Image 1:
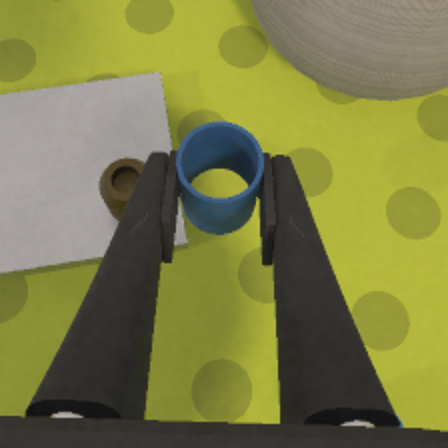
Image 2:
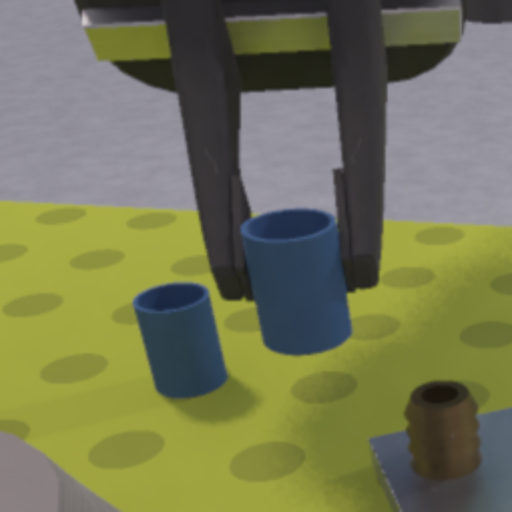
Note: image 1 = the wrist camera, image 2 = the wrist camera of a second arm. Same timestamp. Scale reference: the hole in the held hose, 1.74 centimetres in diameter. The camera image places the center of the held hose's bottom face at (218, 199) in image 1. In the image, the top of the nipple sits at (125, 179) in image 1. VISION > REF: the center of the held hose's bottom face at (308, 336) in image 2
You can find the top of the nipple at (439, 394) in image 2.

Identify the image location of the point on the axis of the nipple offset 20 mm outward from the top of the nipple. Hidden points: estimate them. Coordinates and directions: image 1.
(114, 151)
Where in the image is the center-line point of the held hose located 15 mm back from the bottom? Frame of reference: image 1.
(219, 179)
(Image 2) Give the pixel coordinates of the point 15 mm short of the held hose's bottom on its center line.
(297, 273)
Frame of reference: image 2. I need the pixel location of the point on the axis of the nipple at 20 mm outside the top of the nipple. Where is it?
(431, 314)
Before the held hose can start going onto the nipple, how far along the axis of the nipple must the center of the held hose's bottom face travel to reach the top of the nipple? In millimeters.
13 mm
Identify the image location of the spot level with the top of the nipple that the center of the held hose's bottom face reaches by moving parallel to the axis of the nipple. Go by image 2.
(316, 386)
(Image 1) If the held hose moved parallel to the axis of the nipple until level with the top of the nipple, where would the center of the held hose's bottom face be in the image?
(218, 213)
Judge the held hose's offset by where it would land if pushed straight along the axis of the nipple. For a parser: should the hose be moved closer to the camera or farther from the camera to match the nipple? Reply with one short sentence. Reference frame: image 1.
It should be moved farther from the camera.
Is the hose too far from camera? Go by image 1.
No
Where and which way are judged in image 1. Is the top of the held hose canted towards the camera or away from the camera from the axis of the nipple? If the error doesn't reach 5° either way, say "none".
none
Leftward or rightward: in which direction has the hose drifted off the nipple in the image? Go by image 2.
Leftward
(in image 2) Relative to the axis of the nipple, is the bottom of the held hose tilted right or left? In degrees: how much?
0°
